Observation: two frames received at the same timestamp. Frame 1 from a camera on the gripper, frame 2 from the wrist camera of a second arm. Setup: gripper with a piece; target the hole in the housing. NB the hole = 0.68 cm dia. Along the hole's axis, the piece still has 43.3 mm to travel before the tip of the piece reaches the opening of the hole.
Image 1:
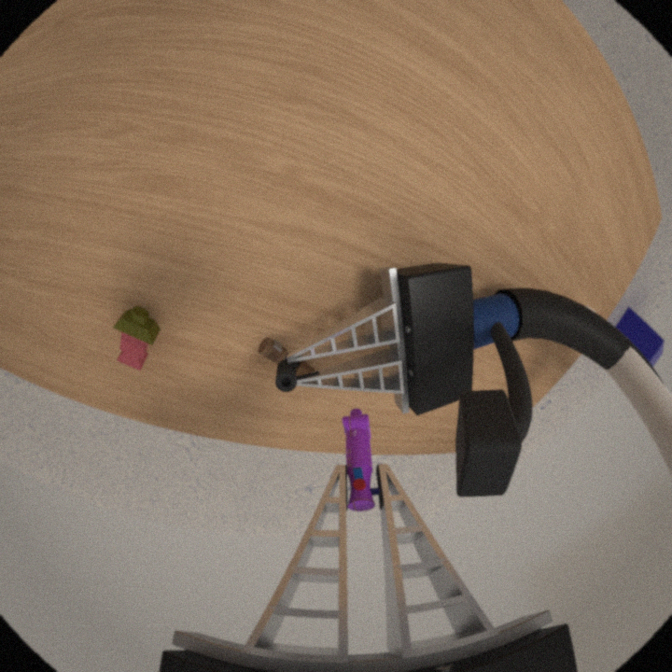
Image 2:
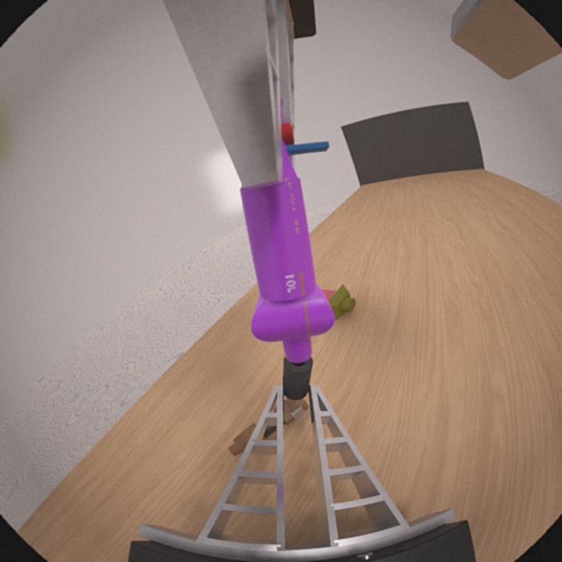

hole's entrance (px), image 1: x=285, y=382
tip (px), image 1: x=355, y=412
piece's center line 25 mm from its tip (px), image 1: x=358, y=449
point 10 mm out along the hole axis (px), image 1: x=285, y=389
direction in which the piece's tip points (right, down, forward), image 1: [0.01, -0.49, 0.87]
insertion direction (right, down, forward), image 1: [-0.14, -0.29, 0.95]
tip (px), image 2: x=298, y=355
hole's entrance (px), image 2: x=298, y=361
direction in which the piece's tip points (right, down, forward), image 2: [0.17, 0.95, 0.28]
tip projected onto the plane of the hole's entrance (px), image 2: x=290, y=432
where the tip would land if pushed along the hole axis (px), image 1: x=342, y=377
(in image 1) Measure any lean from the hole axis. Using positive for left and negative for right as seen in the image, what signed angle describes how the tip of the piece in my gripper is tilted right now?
-10°
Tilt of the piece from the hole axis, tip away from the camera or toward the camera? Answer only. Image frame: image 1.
toward
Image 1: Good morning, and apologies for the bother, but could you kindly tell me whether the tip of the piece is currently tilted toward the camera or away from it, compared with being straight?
Toward
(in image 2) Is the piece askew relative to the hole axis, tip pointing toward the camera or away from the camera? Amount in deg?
9° toward
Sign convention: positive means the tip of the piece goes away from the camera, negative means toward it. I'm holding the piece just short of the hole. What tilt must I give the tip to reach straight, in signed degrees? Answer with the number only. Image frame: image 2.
9
